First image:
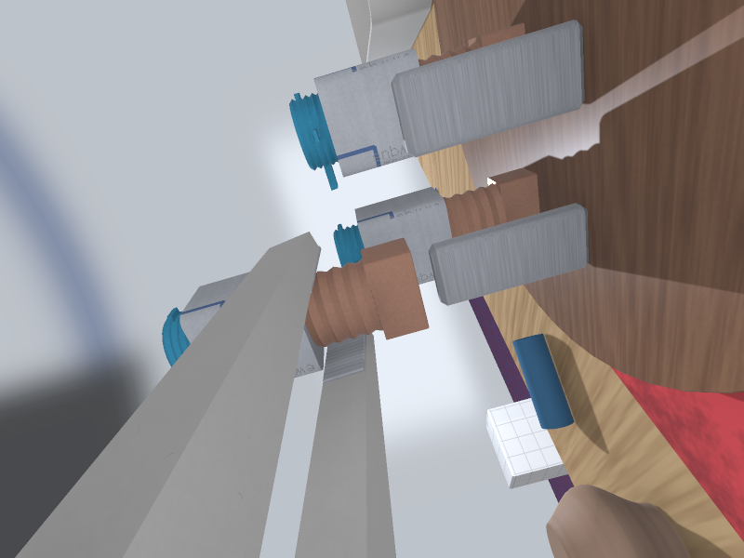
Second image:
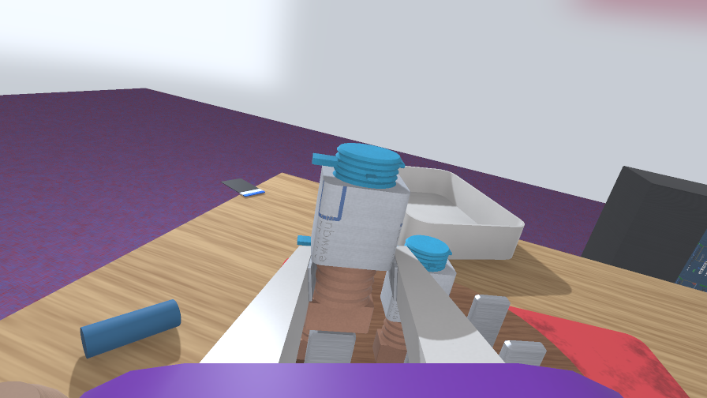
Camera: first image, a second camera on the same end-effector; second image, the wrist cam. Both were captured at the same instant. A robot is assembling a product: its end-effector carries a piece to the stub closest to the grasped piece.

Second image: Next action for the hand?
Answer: It's lined up and straight, so slide it straight on.

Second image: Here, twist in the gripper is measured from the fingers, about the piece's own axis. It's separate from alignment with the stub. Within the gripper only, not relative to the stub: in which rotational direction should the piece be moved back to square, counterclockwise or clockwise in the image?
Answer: Clockwise

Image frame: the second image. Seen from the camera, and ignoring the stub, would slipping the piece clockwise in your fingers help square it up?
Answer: Yes

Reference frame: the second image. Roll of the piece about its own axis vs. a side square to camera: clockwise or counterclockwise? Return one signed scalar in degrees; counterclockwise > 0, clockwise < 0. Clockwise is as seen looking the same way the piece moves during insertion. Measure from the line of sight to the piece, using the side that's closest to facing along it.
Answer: 12
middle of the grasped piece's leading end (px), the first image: [416, 282]
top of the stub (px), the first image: [434, 276]
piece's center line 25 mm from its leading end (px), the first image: [334, 306]
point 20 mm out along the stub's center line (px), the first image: [369, 295]
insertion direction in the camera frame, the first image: [0.96, -0.27, -0.04]
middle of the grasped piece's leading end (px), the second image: [335, 321]
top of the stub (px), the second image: [333, 331]
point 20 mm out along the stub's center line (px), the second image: [341, 291]
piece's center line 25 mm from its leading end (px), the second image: [346, 270]
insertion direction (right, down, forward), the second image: [-0.18, 0.91, 0.37]
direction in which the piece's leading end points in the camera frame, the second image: [-0.18, 0.91, 0.37]
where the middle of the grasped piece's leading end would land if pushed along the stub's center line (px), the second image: [333, 332]
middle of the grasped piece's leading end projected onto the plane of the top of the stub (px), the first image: [435, 277]
